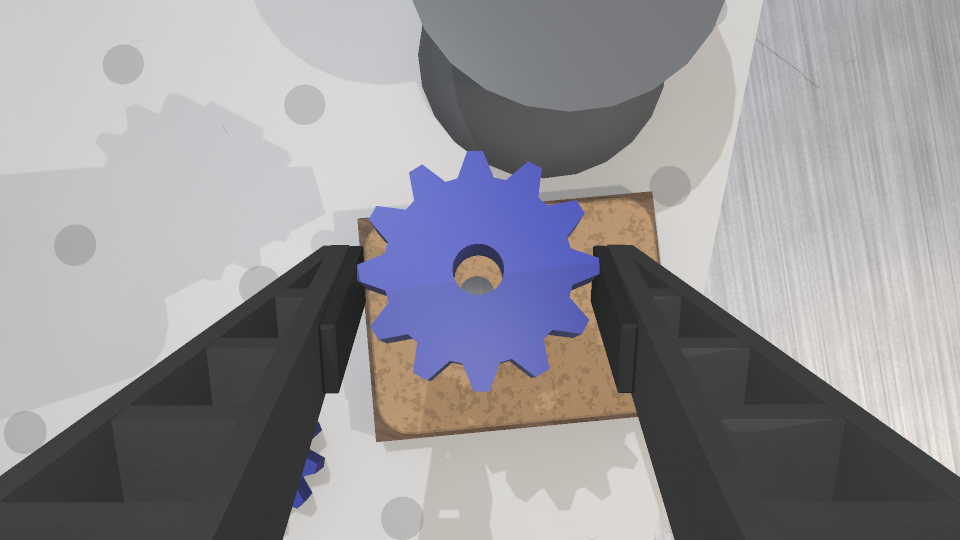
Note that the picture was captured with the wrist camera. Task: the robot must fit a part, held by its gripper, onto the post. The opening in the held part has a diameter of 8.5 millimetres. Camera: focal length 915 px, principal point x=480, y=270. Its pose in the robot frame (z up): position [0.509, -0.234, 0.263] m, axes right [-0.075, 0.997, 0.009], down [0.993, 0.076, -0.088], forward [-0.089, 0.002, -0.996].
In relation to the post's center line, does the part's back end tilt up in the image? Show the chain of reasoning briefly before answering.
Bottom at x=478, y=279
10 mm back along its center line: x=478, y=272
If it were straight, that would be at x=478, y=274
The difference has a component of 2.2 px up in the image
At about 5.94 px/mm, that's 2.2 / 5.94 = 0.4 mm
Its back end leans asin(0.4 / 10) = 2° that way, so its bottom points down in the image
Answer: Yes
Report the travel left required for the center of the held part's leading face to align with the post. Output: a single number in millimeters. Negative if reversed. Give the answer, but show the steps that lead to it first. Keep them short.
Bottom at x=478, y=279, post at x=477, y=293
Gap along the axis ≈ 37.2 mm
Pushed straight on, it lands at x=477, y=292
Its miss has a component of 0.0 px left
Scale that way ≈ 4.56 px/mm
Offset = 0.0 / 4.56 = 0.0 mm
Answer: 0.0
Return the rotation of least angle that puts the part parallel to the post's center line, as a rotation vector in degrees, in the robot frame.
[-1, 2, 0]
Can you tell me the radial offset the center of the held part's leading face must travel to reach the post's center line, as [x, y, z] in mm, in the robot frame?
[0.2, 0.0, 0.0]
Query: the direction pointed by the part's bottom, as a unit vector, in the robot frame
[0.04, 0.01, -1.00]
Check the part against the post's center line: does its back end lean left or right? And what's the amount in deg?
0°
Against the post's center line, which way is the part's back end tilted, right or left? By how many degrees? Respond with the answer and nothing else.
0°
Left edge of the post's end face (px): x=459, y=293
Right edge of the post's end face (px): x=494, y=293
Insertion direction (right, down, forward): [-0.01, 0.09, 1.00]
